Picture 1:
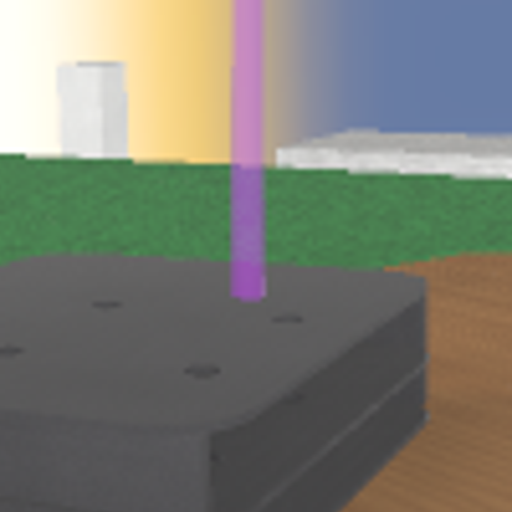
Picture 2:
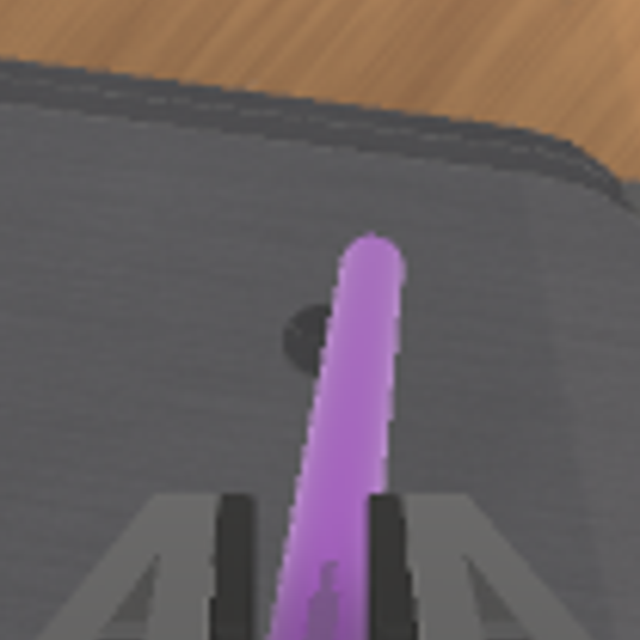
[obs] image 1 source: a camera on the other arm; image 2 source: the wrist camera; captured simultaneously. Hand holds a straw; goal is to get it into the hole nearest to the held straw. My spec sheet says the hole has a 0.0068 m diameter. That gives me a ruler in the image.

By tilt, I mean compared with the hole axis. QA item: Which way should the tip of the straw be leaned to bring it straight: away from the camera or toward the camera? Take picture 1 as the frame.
The tip should be leaned 2° away from the camera.

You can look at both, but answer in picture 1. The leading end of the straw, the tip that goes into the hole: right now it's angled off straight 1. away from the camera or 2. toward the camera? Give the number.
2

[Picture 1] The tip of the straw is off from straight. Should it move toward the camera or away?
away

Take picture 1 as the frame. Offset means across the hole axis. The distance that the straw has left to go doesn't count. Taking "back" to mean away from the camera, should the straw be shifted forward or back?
back

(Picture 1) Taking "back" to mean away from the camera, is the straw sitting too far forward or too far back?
too far forward

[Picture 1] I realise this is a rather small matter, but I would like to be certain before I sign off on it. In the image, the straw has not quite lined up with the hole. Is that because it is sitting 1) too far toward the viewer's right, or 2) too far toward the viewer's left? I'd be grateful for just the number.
1

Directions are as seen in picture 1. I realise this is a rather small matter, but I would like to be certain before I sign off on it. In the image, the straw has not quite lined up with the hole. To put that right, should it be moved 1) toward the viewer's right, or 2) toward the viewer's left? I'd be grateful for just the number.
2

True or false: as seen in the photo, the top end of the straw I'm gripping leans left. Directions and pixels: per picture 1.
False

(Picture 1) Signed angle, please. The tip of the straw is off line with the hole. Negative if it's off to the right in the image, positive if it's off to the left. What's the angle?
2°

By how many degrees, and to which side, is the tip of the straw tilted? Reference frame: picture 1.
2° to the left
